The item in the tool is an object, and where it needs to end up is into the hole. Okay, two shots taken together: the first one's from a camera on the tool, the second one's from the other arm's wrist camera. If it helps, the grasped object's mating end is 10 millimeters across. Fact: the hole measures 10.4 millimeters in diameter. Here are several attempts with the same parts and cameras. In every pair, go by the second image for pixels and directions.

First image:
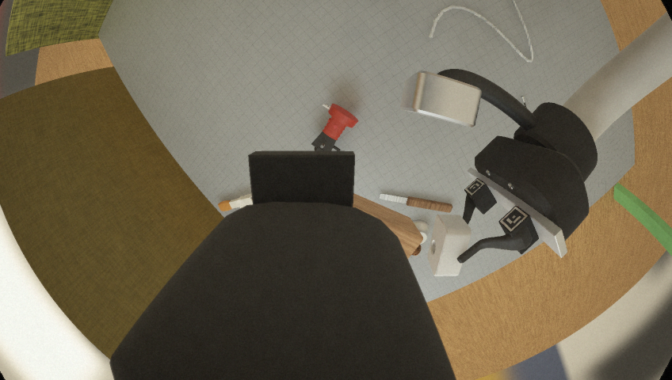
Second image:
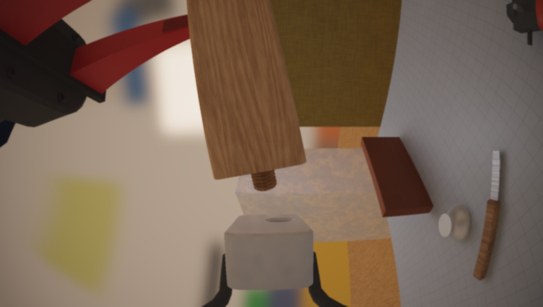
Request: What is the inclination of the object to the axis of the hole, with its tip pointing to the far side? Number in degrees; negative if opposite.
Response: 29.2
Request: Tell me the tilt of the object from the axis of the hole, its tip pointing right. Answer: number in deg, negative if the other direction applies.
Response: 8.7
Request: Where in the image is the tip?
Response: [265, 185]
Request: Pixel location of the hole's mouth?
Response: [279, 219]
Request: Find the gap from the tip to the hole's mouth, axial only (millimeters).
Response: 15 mm

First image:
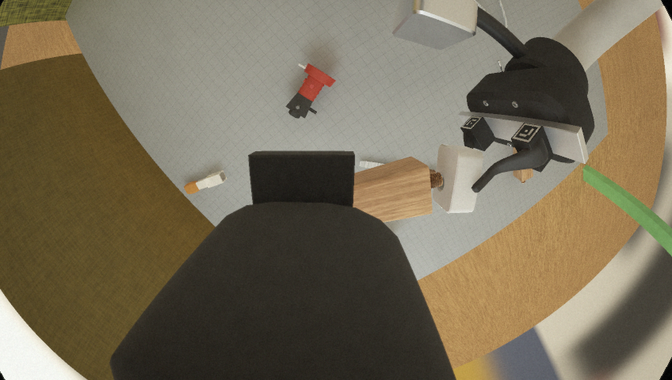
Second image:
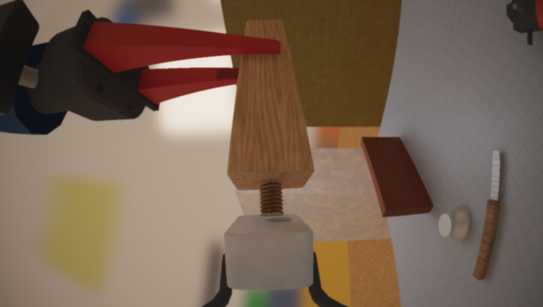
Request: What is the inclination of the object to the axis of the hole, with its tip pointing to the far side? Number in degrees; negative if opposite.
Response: -13.4
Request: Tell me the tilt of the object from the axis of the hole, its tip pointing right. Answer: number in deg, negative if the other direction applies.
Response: 1.3
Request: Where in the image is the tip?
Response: [272, 215]
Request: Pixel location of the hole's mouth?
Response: [279, 219]
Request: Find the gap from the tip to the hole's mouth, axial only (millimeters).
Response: 2 mm

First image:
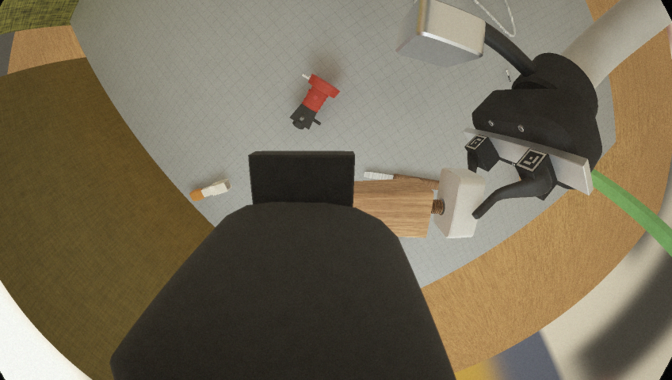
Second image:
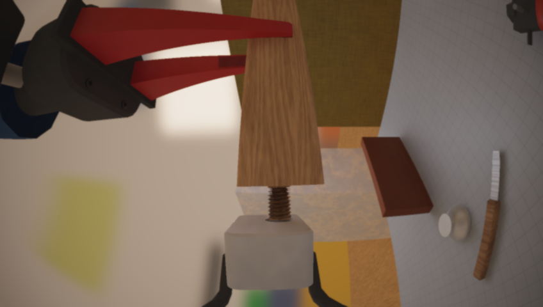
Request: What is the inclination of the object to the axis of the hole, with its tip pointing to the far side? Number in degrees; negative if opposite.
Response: 0.0
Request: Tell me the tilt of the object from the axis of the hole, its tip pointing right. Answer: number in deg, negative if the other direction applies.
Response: 0.0
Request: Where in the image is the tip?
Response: [279, 218]
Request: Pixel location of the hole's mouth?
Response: [279, 219]
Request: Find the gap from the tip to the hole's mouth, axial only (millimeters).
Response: 0 mm

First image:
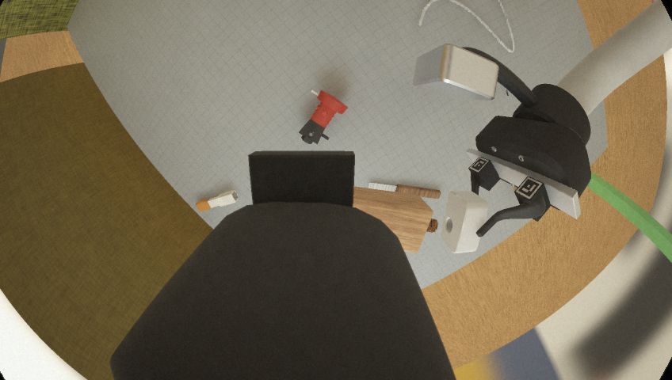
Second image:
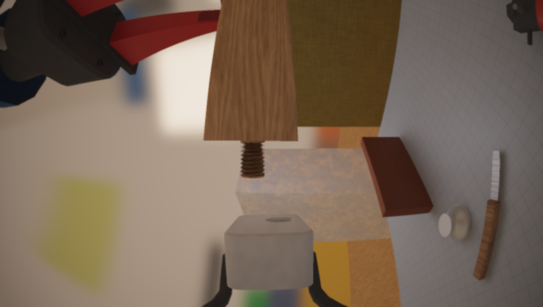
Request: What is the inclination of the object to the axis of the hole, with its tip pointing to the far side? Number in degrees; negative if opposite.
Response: 11.1
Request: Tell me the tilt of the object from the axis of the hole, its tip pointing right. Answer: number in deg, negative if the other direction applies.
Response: -1.5
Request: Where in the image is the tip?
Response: [252, 176]
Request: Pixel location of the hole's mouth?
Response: [279, 219]
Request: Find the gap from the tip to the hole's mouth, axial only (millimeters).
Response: 18 mm
